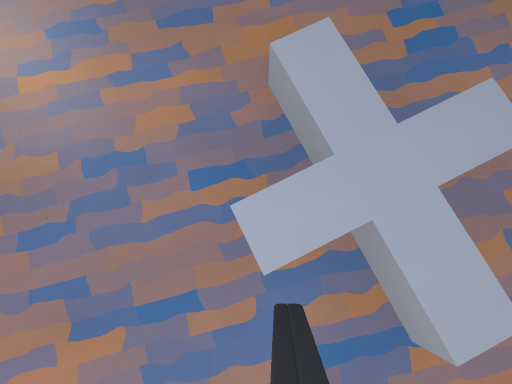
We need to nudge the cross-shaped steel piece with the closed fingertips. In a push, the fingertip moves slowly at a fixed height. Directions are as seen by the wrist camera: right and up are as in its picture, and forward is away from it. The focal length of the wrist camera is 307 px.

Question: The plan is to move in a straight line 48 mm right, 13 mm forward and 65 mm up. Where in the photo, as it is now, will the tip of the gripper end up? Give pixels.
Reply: (400, 142)

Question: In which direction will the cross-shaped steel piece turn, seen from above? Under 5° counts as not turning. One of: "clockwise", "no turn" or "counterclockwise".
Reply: no turn

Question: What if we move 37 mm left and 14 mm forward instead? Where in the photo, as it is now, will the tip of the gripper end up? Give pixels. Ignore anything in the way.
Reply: (194, 298)

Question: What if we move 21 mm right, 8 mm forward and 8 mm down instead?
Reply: (337, 324)

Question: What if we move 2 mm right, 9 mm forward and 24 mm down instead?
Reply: (289, 362)

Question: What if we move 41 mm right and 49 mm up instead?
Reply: (398, 178)
